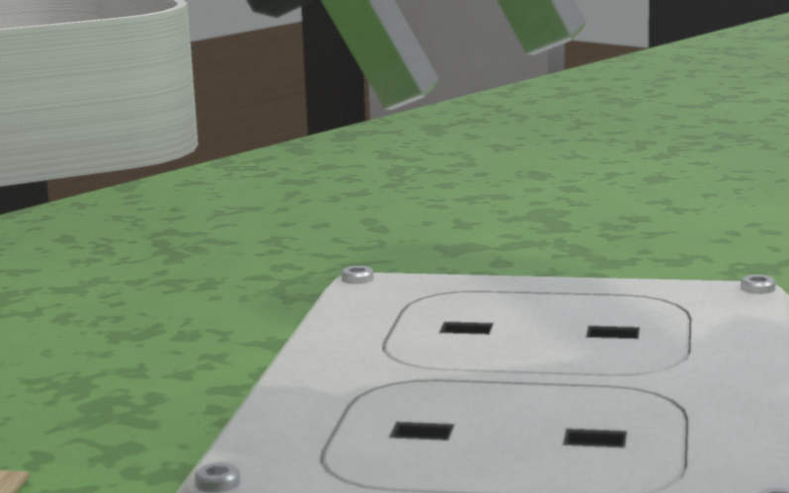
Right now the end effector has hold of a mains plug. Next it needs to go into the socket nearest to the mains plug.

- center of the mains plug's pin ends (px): (483, 70)
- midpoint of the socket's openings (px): (507, 434)
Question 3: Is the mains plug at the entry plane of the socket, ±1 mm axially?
no
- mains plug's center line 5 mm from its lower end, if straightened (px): (482, 26)
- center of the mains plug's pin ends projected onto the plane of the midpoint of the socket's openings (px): (489, 449)
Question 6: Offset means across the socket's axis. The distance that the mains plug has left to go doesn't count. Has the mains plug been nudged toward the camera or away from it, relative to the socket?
Toward it
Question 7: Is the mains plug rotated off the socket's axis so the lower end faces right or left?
right
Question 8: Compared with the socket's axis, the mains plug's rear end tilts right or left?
left
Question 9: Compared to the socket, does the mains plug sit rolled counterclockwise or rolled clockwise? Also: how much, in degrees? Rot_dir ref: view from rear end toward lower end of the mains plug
clockwise, 24°
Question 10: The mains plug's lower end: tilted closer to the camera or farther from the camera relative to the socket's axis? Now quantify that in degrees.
farther, 3°
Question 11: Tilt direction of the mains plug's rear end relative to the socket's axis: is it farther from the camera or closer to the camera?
closer
